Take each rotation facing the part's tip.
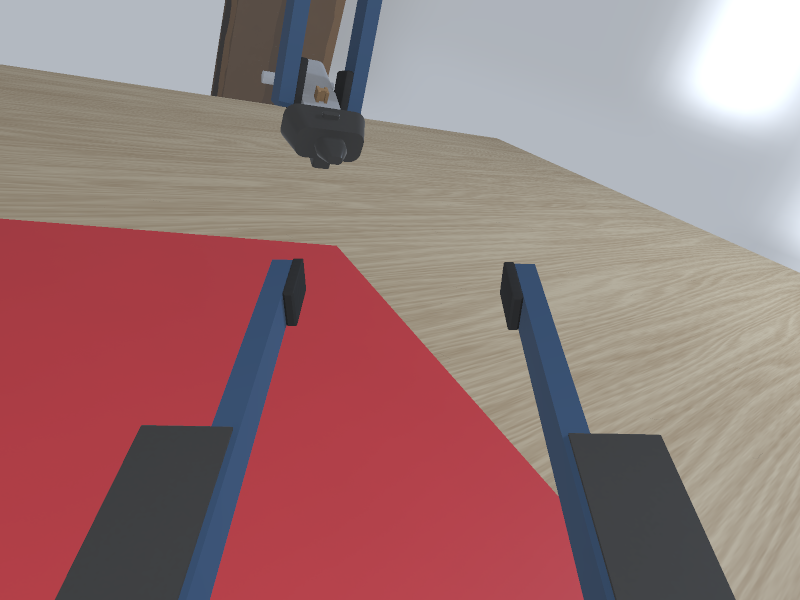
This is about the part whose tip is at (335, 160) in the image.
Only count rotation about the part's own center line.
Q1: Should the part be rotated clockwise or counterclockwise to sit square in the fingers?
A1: Clockwise

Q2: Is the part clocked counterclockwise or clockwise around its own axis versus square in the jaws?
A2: Counterclockwise
